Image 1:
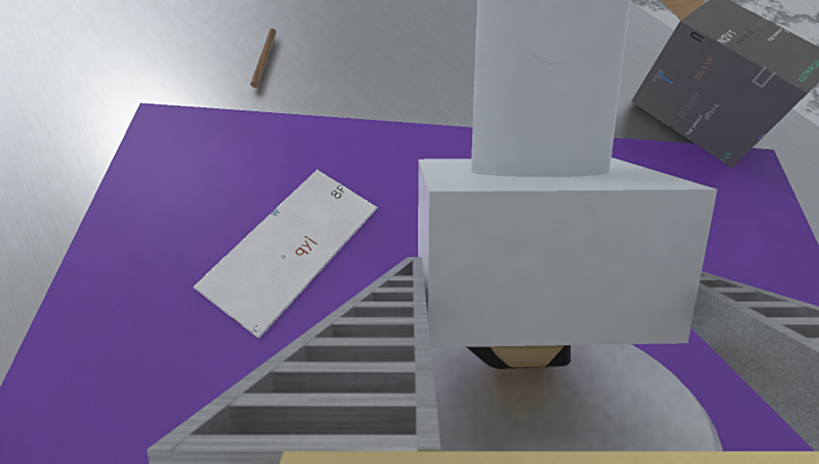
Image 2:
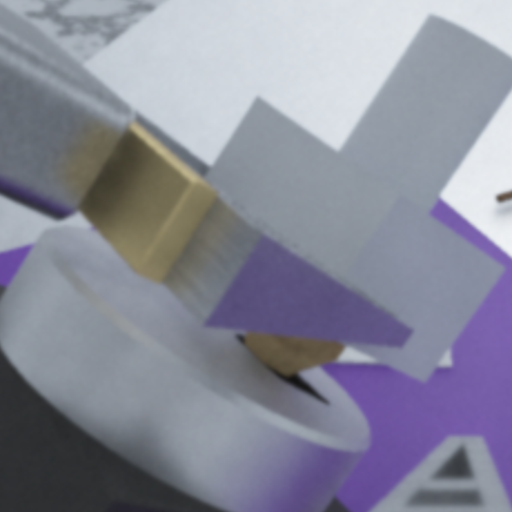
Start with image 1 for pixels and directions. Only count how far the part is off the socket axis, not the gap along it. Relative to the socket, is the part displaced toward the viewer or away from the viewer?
Toward the viewer
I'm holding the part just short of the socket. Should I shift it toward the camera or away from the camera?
I should shift it away from the camera.
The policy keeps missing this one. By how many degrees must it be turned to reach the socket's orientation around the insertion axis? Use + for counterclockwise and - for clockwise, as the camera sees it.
3°
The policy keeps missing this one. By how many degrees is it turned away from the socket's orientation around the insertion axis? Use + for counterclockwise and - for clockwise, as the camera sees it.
-3°
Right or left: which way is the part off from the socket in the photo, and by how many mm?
Right, 0.9 mm
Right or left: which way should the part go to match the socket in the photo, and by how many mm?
Left, 0.9 mm
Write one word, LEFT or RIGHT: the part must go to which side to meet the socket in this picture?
LEFT
